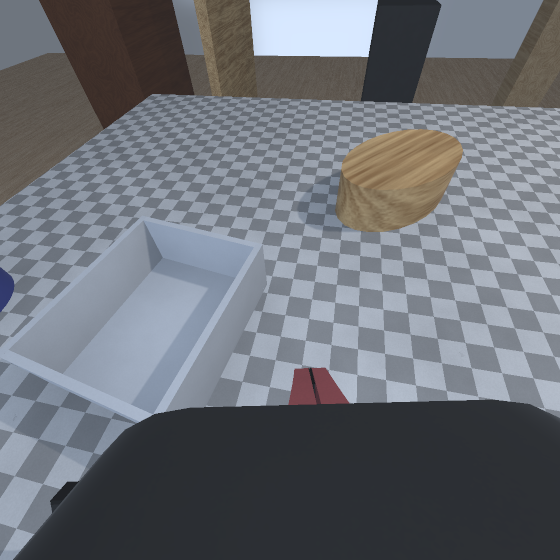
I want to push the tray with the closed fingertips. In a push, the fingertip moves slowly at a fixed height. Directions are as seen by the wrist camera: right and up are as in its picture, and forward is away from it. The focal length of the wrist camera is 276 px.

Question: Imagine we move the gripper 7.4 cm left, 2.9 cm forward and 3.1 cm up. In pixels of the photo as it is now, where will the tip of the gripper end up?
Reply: [168, 301]

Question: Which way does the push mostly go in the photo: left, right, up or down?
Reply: left

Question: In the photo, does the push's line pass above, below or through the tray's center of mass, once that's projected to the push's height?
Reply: Through it

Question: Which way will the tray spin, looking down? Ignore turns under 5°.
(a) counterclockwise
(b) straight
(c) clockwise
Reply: b
